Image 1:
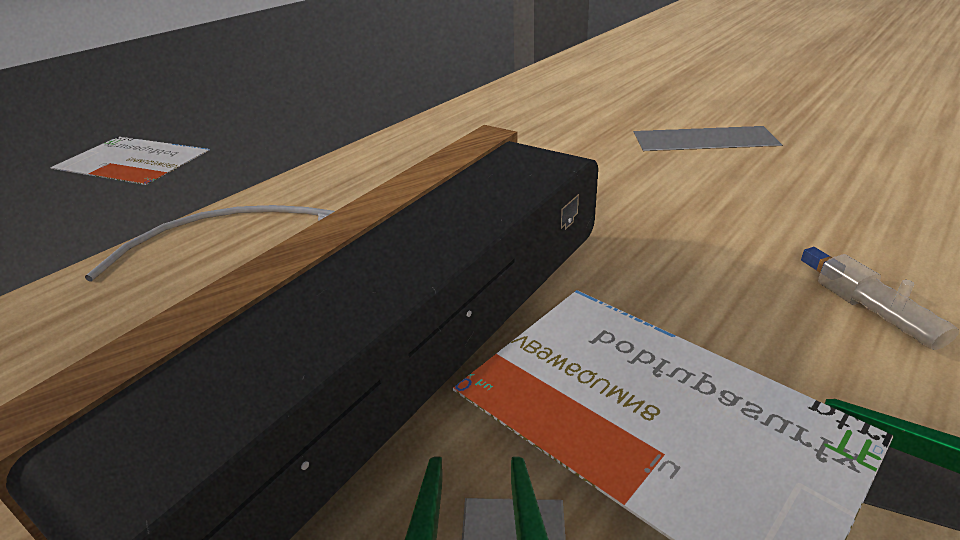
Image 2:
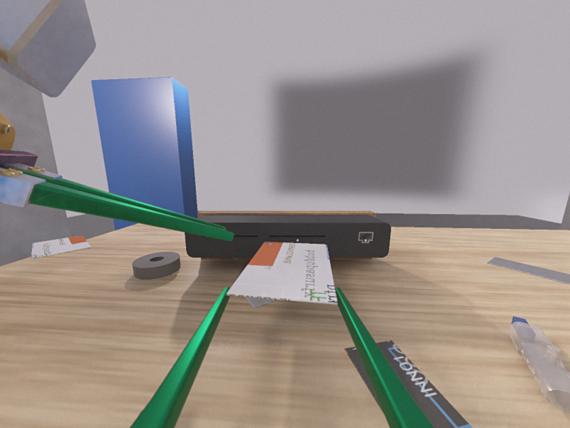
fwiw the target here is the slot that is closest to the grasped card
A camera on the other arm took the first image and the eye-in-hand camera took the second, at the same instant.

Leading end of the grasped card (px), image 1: [520, 335]
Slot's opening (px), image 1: [467, 303]
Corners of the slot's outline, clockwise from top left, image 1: [411, 352], [514, 259], [514, 263], [411, 356]
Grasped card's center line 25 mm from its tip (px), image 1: [594, 376]
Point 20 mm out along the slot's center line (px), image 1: [523, 326]
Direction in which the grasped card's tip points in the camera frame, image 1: [-0.72, -0.35, 0.59]
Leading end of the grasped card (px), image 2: [295, 243]
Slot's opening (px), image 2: [297, 236]
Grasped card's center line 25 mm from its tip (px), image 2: [292, 253]
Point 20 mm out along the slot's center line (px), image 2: [299, 242]
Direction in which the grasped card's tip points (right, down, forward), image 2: [0.14, -0.19, 0.97]
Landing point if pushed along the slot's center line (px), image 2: [293, 236]
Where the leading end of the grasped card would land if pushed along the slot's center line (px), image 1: [460, 310]
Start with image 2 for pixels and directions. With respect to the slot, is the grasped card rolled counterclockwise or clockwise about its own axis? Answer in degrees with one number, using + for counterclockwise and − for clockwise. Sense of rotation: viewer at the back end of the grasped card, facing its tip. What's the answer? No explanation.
0
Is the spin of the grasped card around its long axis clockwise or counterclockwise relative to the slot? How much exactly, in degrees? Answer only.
0°
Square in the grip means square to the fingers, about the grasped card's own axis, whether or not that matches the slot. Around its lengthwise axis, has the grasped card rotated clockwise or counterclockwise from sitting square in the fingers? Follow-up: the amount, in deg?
0°
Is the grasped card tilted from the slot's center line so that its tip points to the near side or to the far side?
Far side
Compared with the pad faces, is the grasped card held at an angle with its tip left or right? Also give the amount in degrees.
8° right
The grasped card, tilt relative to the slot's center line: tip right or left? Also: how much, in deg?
8° right
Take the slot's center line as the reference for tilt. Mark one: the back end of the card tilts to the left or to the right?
left
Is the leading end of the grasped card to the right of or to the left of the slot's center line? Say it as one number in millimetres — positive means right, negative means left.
-3.7
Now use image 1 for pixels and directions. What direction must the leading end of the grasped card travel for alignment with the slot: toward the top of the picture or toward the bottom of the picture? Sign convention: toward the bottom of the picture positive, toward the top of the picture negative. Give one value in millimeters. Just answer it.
-2.8
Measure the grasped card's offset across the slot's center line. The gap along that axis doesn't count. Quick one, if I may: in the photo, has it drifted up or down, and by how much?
Down, 2.8 mm
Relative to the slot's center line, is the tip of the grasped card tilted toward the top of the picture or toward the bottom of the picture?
Up
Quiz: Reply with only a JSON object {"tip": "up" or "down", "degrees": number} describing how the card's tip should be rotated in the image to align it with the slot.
{"tip": "down", "degrees": 6}
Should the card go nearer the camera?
No
